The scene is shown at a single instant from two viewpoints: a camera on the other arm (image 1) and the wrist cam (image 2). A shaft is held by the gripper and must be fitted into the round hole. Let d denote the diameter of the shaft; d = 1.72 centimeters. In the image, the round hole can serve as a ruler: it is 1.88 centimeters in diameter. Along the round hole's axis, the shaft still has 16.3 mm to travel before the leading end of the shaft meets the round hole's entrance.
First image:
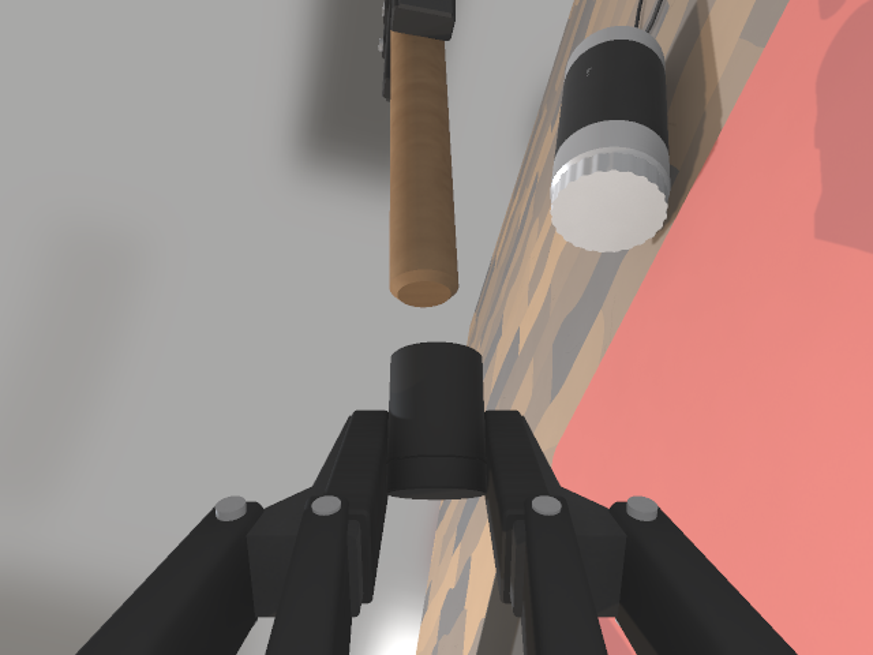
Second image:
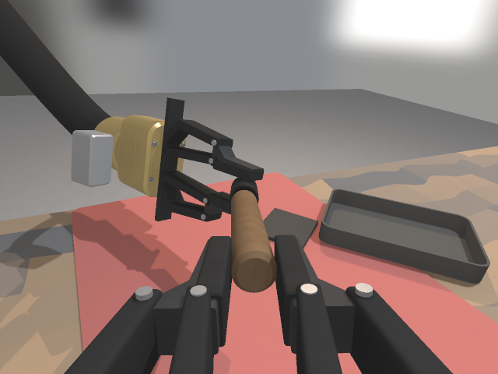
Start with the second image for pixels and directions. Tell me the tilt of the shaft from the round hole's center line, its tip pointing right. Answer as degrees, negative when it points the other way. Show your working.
Tip at [243, 201]
50 mm back along its center line: [247, 227]
If it were straight, that would be at [243, 230]
The difference has a component of 3.9 px right
At about 1.93 px/mm, that's 3.9 / 1.93 = 2.0 mm
Its back end leans asin(2.0 / 50) = 2° that way, so its tip points left
Final answer: -2
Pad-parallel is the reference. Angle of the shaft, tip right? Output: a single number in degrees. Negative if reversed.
-4
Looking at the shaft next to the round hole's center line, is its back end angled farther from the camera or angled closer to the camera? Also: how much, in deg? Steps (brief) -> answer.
If it were straight, the shaft would be seen about 17° from end-on
It's seen about 16° from end-on
Its back end leans 17 - 16 = 1° closer to the camera, so its tip points farther from the camera
Final answer: Closer, 1 degree
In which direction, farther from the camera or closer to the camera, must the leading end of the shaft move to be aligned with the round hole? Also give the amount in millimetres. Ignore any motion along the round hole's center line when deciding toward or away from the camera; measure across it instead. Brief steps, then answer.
The second image: tip at [243, 201], round hole at [244, 199]
The first image: tip at [424, 294], round hole at [436, 358]
Let g be the gap along the axis, d the offset away from the second image's camera, and s the offset to the right in the second image
s ≈ -0.3 mm
In the second image it looks 1.7 mm out along the axis: 0.29 g + 0.96 d = 1.7
In the first image it looks 15.6 mm out along the axis: 0.94 g - 0.06 d - 0.34 s = 15.6
Solving: g = 16.3 mm, d = -3.1 mm
Final answer: Farther, 3.1 mm
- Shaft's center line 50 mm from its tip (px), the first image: [420, 142]
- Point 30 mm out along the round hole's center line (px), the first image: [436, 248]
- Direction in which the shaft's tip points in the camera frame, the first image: [0.03, 0.90, -0.43]
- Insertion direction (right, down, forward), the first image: [0.00, 0.92, -0.40]
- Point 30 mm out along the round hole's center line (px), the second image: [244, 212]
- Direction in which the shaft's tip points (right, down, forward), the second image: [-0.06, -0.22, 0.97]
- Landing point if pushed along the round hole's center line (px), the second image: [243, 195]
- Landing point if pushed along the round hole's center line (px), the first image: [423, 357]
